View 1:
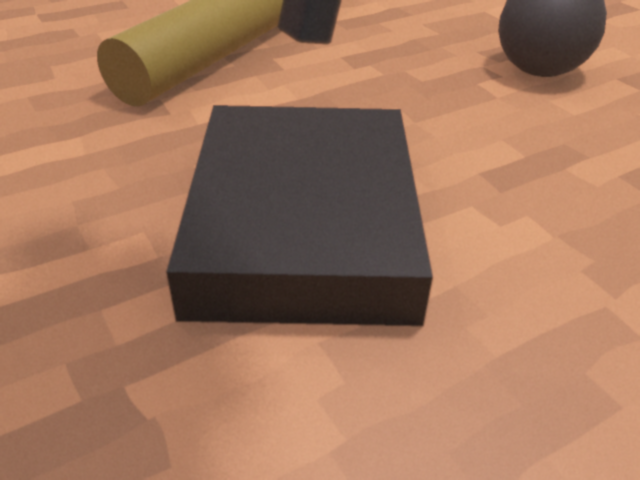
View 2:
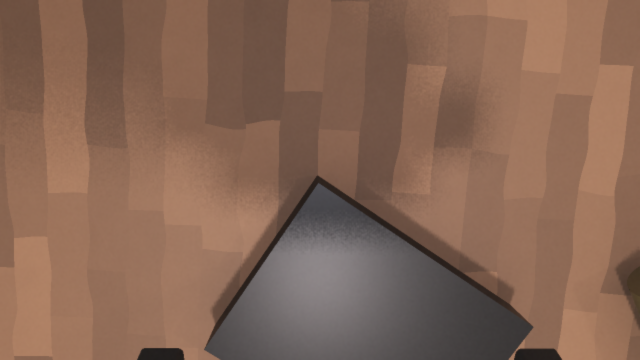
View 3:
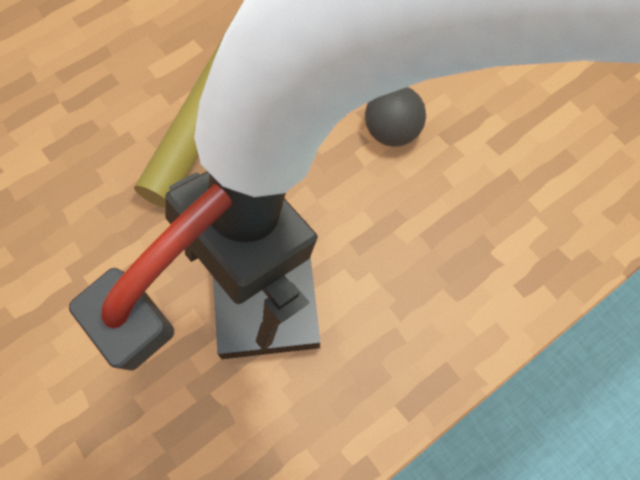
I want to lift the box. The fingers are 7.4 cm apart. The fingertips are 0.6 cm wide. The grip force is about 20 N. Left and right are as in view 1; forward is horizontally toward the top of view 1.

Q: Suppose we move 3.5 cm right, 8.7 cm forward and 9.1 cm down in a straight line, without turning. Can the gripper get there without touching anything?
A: No.
